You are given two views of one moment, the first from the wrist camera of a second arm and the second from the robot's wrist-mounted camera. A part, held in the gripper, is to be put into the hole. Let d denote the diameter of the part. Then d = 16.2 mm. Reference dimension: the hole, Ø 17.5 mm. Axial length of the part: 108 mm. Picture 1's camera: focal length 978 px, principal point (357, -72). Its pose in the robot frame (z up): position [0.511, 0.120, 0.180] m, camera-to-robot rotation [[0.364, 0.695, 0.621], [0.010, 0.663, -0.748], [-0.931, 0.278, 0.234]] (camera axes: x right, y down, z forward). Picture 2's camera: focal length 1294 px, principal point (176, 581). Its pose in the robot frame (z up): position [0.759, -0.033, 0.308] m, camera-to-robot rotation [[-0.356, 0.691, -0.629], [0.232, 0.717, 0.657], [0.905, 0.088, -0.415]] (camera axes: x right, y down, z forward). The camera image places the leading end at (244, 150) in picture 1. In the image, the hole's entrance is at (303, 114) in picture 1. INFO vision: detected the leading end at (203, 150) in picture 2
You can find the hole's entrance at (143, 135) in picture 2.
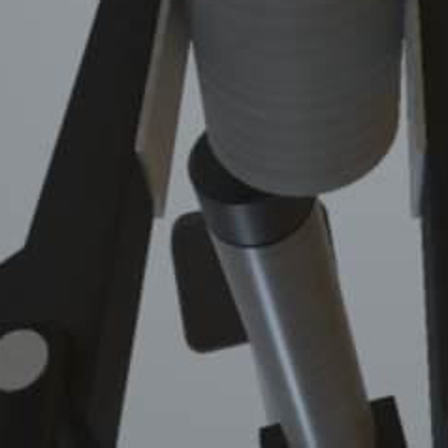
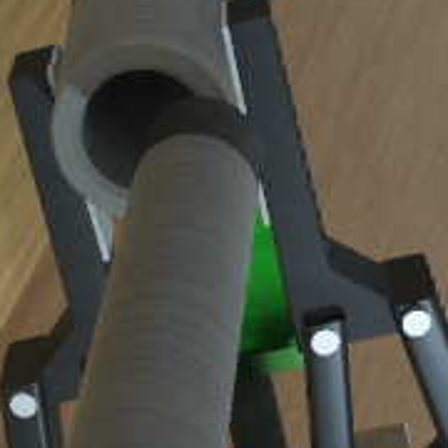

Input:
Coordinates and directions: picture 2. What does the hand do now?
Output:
Swing the part's back end 6° right and 5° closer to the camera, pivoting on its leading end. Shift the part 8.1 mm left and 0.7 mm farther from the camera. Then push it straight in.
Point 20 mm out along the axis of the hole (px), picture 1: (308, 199)
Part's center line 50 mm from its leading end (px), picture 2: (158, 385)
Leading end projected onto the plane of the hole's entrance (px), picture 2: (202, 131)
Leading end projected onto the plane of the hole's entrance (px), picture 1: (241, 122)
